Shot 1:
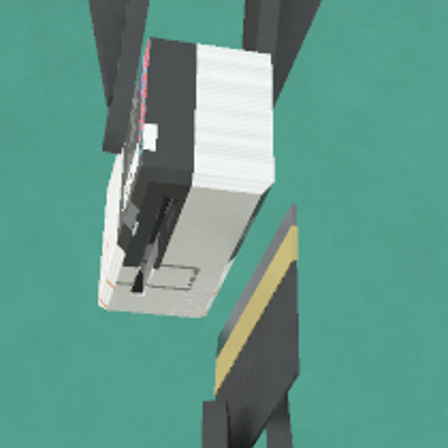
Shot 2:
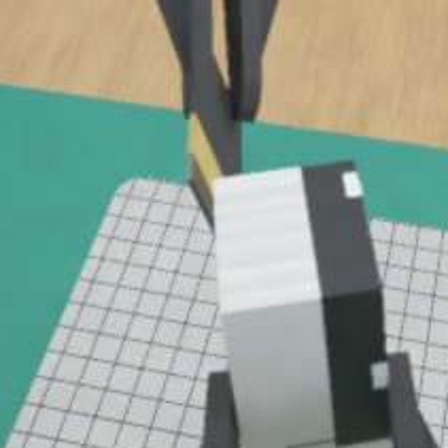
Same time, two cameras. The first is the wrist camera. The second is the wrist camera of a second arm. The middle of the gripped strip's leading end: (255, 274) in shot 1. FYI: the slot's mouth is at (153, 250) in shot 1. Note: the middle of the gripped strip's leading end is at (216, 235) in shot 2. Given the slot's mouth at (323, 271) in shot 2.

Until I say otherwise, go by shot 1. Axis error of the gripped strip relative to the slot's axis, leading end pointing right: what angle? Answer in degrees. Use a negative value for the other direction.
+2

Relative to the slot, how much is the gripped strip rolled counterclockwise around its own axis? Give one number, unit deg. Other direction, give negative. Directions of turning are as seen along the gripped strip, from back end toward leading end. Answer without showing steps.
-7

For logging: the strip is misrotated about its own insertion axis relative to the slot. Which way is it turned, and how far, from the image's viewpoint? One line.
clockwise 7 degrees

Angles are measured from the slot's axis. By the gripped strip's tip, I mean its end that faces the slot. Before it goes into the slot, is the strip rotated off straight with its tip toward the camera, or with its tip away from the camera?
It's rotated with its tip away from the camera.

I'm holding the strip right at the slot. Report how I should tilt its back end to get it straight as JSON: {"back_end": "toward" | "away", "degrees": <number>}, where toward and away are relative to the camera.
{"back_end": "away", "degrees": 17}

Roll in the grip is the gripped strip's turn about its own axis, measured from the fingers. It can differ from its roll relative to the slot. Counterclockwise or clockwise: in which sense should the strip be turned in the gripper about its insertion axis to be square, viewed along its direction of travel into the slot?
Counterclockwise

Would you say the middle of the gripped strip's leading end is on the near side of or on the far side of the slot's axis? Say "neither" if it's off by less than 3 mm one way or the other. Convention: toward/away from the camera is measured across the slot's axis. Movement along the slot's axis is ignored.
neither

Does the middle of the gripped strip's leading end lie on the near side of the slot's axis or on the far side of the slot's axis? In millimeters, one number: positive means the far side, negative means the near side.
-2.1
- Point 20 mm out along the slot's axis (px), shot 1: (145, 387)
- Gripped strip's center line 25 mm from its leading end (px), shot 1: (252, 429)
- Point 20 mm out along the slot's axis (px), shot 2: (307, 172)
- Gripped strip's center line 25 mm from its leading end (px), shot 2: (220, 86)
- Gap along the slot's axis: 4.7 mm
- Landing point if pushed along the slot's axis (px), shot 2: (217, 261)
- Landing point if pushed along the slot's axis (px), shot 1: (254, 244)

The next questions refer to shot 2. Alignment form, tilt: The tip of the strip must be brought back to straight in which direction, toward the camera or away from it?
The tip must be brought back 16° toward the camera.

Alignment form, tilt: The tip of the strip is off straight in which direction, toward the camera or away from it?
The tip is off straight by 16° away from the camera.

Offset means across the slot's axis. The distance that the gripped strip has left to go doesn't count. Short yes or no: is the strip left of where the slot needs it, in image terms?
Yes

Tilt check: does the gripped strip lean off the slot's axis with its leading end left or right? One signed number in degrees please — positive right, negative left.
-5

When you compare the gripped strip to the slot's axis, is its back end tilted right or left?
Right
